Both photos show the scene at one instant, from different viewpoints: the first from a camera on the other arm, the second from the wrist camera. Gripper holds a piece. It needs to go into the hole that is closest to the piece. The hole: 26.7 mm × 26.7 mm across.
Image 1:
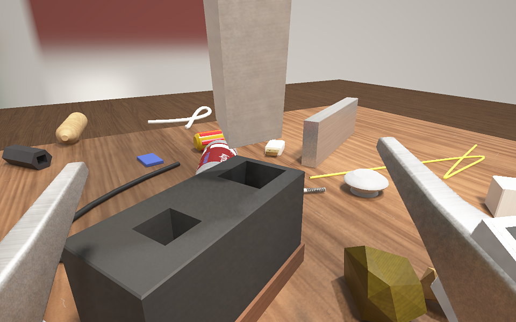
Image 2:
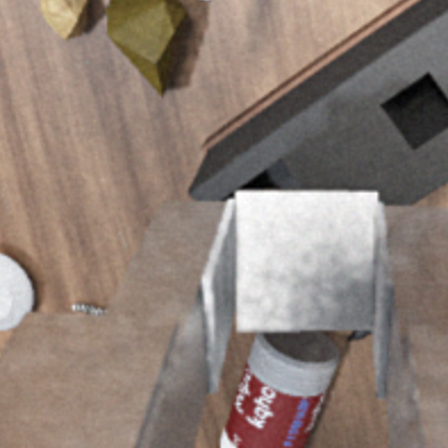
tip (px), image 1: (247, 129)
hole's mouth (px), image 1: (252, 173)
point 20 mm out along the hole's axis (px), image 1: (252, 137)
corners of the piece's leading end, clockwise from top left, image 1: (218, 120), (262, 111), (279, 138), (230, 149)
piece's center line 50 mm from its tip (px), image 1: (245, 22)
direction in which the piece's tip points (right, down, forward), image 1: [0.00, 0.73, 0.68]
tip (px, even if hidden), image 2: (278, 233)
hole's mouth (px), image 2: (272, 212)
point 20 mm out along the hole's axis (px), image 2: (267, 236)
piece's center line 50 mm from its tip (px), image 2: (289, 244)
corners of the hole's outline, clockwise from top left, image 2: (215, 204), (280, 158), (329, 221), (265, 264)
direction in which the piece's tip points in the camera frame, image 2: [-0.09, -0.07, 0.99]
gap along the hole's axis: 25.8 mm
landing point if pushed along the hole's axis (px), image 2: (283, 202)
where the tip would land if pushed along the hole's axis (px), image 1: (248, 177)

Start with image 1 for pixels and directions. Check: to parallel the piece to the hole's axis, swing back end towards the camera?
no

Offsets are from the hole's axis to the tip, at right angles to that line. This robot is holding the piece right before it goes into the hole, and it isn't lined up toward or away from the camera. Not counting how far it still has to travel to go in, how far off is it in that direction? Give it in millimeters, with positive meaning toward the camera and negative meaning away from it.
+4.6 mm

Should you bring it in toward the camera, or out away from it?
Out away from it

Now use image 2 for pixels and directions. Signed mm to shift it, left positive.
2.9 mm

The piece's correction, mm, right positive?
-2.9 mm
